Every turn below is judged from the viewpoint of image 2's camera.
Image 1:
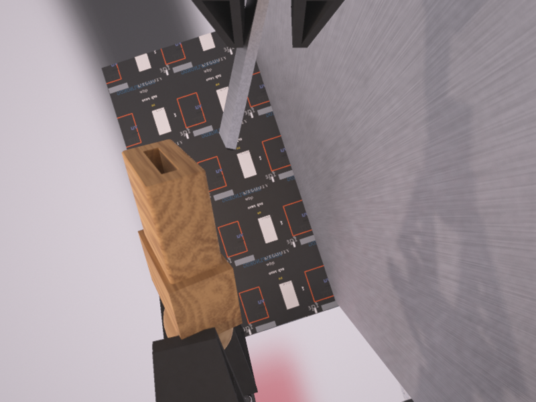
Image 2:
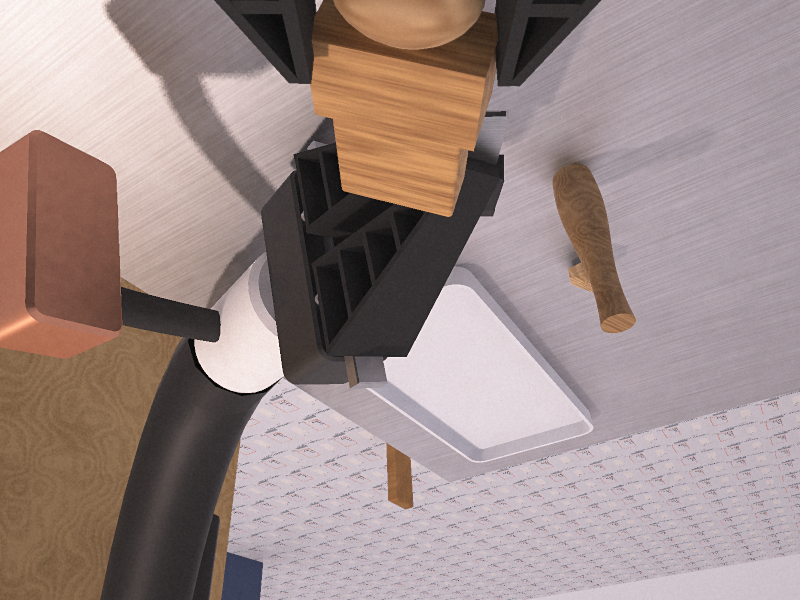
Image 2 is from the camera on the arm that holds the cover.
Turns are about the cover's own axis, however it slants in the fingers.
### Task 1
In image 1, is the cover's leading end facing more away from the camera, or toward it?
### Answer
Toward

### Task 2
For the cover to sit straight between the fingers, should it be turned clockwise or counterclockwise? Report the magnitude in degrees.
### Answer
16° counterclockwise

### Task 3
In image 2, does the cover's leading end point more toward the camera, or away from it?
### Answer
Away
